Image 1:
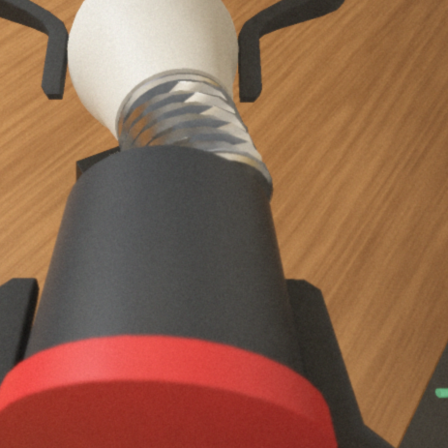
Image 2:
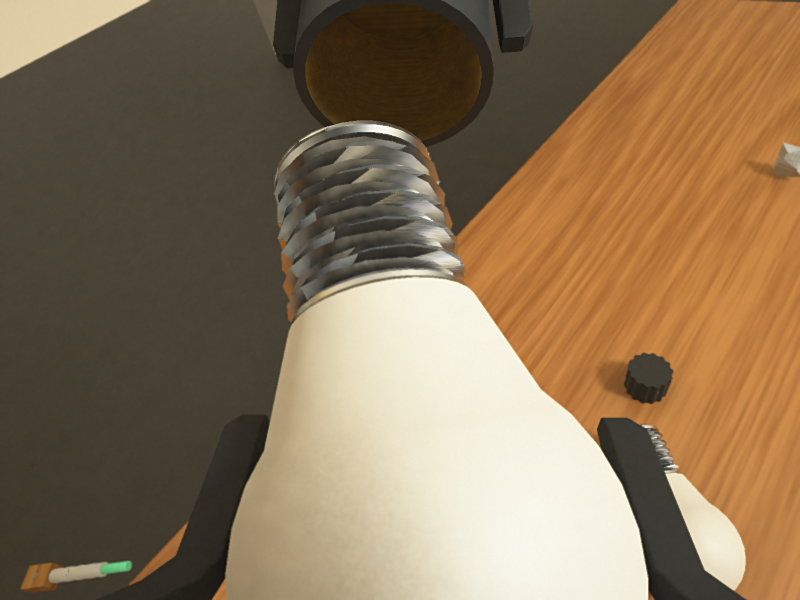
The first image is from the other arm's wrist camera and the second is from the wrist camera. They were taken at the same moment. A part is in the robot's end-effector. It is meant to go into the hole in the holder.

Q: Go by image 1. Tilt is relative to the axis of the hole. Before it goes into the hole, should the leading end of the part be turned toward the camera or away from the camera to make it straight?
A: toward

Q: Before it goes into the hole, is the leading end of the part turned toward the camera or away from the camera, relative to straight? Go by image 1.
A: away

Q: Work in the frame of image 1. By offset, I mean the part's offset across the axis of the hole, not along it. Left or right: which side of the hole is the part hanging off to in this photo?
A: right

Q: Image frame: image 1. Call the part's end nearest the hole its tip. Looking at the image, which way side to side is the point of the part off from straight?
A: Right

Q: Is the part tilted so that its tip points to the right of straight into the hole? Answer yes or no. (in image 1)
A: yes

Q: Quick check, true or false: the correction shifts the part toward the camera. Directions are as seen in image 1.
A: True

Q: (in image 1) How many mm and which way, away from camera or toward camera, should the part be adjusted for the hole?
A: 8.1 mm toward the camera.

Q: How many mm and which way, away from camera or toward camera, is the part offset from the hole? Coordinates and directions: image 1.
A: 8.1 mm away from the camera.
